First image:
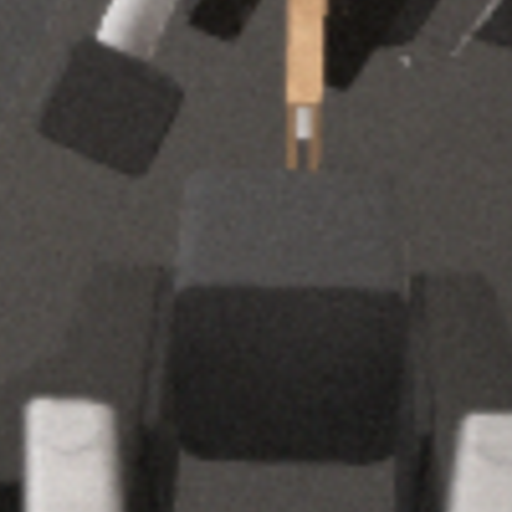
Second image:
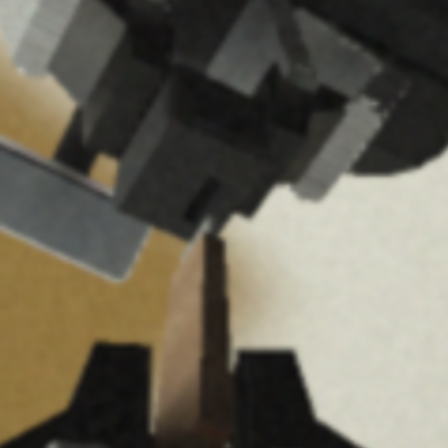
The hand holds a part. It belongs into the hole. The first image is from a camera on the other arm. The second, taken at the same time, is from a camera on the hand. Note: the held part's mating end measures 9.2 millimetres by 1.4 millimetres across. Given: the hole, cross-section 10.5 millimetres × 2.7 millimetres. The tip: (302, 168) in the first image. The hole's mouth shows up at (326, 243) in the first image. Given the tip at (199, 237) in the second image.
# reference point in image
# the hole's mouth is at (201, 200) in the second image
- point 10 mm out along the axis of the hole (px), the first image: (326, 178)
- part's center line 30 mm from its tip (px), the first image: (306, 21)
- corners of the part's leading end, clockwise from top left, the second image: (208, 216), (216, 219), (190, 258), (182, 255)
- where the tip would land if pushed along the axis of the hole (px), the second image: (202, 174)
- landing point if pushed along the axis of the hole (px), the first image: (300, 278)
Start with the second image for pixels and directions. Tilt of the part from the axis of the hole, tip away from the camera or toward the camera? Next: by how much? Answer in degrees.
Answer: 0 deg
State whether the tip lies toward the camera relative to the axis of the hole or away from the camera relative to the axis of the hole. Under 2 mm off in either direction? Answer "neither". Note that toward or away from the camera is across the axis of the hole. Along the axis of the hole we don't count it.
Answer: toward
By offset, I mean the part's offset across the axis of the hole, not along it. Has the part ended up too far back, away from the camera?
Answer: No
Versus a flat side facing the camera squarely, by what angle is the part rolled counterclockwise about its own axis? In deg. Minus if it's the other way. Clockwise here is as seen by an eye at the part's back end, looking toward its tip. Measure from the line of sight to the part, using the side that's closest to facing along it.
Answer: -26
